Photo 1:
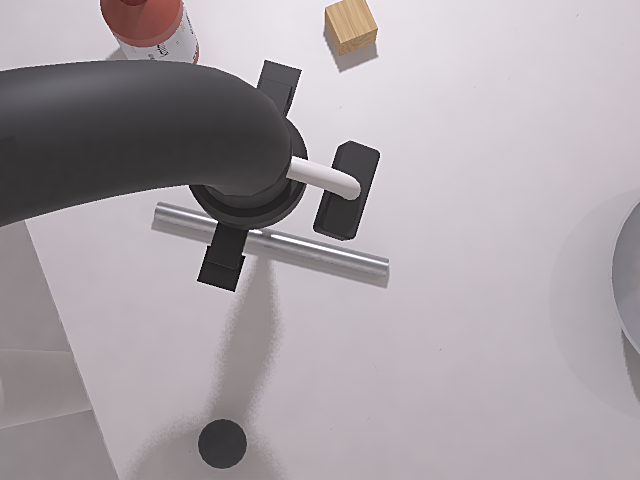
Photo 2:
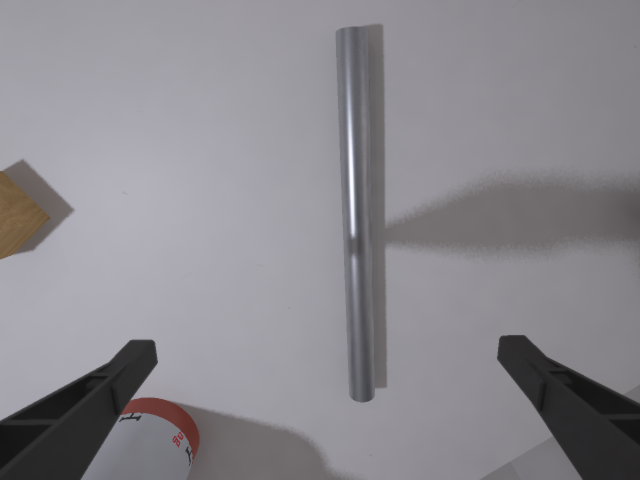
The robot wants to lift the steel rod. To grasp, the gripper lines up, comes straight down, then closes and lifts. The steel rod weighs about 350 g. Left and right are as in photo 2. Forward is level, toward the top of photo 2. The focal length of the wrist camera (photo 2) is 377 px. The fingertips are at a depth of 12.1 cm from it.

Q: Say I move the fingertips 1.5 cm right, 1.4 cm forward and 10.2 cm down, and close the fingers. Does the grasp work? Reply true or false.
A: true
